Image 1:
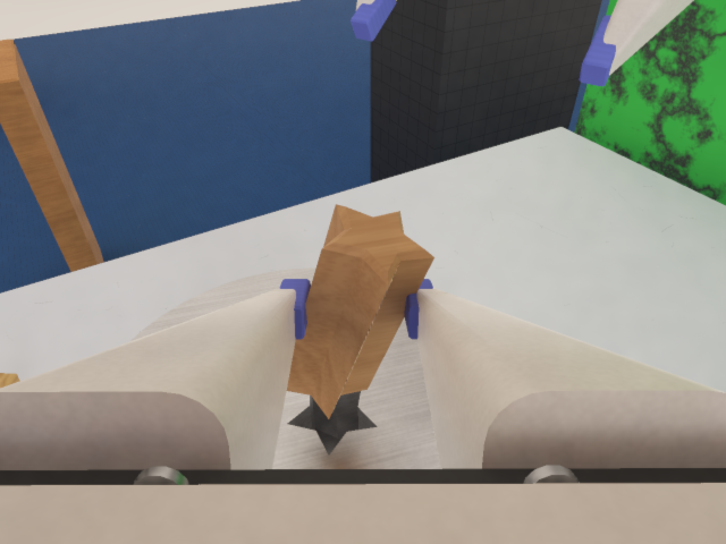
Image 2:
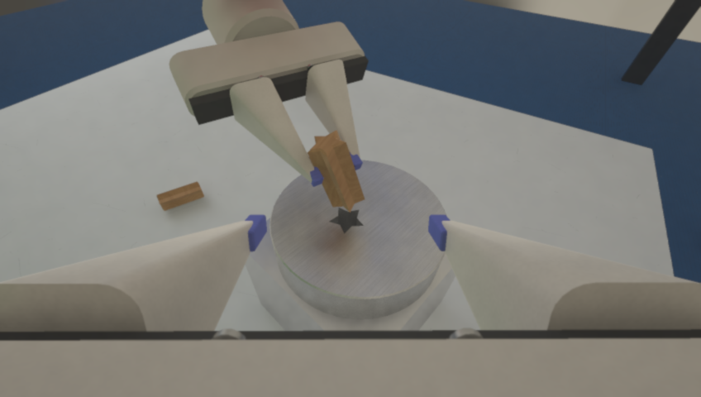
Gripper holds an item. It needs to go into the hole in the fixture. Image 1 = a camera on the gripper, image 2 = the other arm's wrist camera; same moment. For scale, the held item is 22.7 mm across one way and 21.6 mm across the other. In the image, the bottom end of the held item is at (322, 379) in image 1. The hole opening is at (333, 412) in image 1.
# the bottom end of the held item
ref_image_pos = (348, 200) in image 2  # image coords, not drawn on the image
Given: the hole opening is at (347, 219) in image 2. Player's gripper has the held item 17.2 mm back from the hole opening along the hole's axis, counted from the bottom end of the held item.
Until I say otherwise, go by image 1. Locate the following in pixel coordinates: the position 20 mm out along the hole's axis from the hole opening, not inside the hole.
(329, 367)

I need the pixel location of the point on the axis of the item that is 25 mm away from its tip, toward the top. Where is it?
(345, 321)

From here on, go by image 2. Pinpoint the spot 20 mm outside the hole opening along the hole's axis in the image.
(347, 200)

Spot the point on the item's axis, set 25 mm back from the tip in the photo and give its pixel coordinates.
(338, 175)

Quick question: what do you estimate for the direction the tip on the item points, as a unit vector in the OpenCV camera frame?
[0.25, 0.61, 0.75]

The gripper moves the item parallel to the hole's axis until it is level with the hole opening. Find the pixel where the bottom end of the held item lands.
(348, 216)

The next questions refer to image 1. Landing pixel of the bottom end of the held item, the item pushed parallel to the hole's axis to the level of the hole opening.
(326, 418)

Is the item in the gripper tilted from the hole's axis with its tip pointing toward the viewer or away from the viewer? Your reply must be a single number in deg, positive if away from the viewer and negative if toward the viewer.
8

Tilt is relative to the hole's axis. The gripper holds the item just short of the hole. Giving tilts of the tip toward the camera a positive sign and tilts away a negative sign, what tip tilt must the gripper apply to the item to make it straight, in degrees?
+8°

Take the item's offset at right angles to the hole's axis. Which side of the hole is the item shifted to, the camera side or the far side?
The camera side, 1 mm.

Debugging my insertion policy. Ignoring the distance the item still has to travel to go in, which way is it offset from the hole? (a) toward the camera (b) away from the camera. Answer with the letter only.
a

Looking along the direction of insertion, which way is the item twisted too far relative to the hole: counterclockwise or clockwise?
counterclockwise

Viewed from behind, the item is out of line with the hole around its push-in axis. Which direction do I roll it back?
Clockwise
